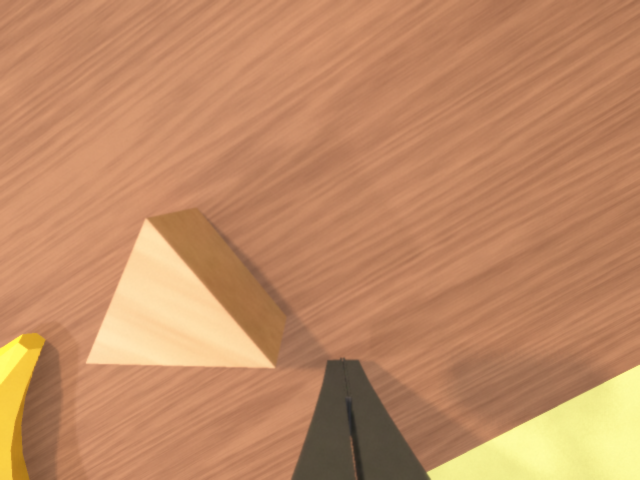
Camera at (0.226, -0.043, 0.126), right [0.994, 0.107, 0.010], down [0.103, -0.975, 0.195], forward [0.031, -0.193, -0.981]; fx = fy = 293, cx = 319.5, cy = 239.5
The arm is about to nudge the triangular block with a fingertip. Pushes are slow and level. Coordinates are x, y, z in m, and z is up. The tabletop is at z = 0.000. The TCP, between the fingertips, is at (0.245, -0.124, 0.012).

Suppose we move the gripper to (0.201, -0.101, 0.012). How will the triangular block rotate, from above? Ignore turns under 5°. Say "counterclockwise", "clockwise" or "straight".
counterclockwise

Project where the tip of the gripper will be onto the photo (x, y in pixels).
(242, 315)
